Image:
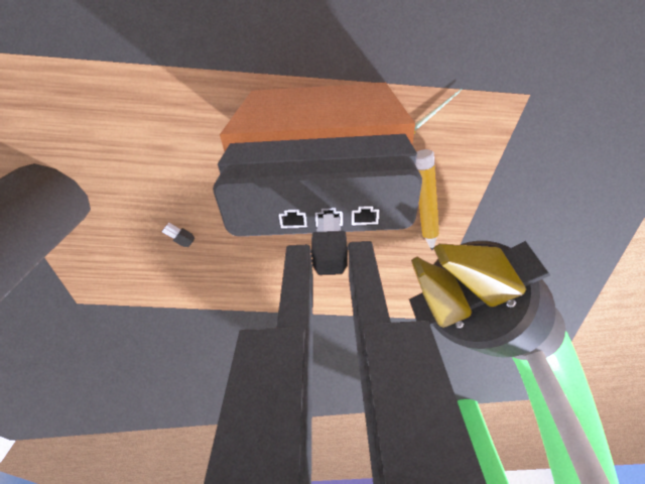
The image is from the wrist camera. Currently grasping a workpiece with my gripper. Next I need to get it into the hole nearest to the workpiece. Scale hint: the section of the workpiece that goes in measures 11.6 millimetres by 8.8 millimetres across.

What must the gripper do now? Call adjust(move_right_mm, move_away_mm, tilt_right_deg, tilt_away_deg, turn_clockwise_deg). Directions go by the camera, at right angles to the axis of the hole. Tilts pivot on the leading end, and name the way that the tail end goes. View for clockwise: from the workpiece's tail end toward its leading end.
adjust(0.1, 0.0, 0, 0, 0)

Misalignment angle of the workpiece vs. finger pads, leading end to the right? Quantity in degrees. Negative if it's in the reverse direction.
1
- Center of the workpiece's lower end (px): (328, 222)
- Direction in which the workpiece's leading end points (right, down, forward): [0.00, -0.64, 0.77]
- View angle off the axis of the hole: 35°
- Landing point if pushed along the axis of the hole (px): (328, 219)
